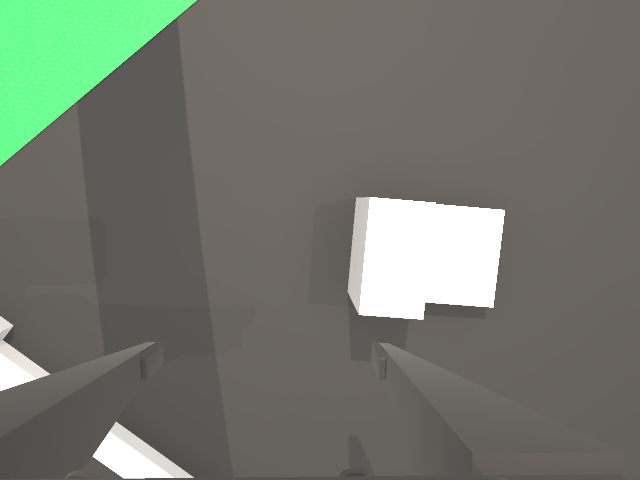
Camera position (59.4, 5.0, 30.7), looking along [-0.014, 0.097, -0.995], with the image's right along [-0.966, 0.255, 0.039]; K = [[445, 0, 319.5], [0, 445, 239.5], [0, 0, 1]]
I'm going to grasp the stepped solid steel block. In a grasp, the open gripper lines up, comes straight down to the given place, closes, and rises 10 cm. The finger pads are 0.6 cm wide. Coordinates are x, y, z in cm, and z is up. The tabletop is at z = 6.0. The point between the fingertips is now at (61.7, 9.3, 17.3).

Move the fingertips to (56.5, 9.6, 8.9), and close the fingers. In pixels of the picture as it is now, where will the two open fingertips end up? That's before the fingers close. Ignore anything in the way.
(318, 273) and (446, 274)

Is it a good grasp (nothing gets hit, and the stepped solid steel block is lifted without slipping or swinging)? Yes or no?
Yes

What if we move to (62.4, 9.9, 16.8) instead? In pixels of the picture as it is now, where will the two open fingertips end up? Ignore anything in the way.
(151, 371) and (351, 371)

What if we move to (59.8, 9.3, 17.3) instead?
(222, 335) and (428, 336)
